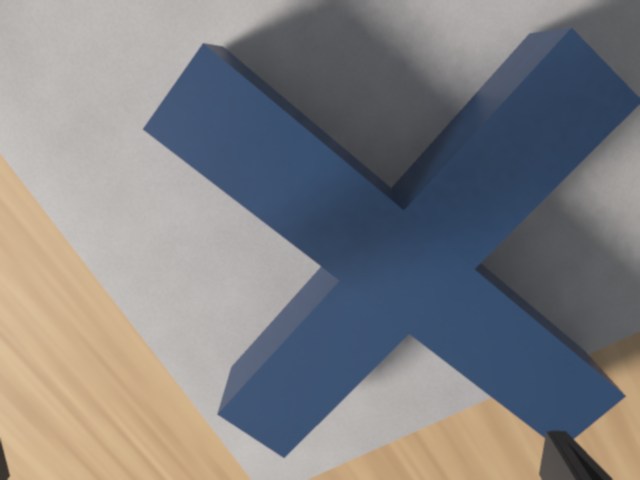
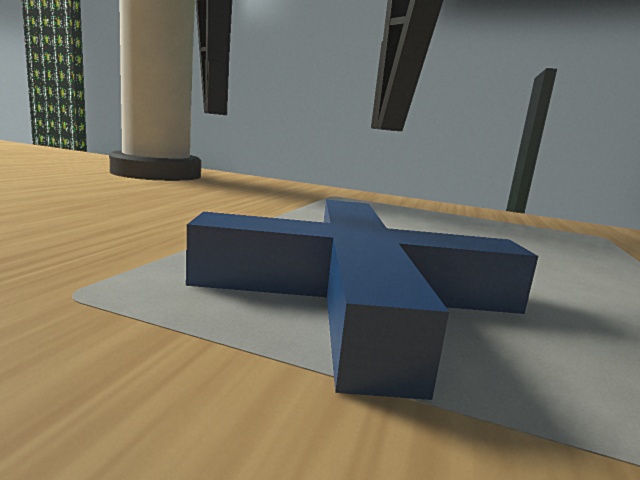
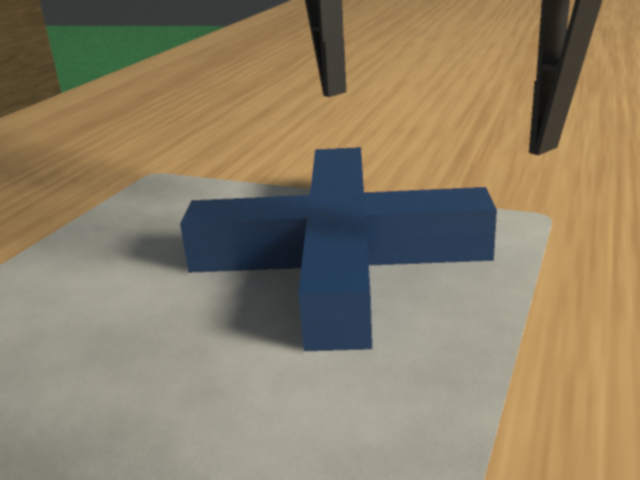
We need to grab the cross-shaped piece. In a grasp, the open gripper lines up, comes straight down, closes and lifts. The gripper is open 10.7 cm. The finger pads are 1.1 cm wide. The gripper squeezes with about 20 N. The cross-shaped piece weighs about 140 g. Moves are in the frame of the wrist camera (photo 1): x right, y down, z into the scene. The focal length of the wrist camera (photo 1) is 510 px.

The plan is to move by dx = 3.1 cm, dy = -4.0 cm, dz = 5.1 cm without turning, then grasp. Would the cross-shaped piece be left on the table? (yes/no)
no
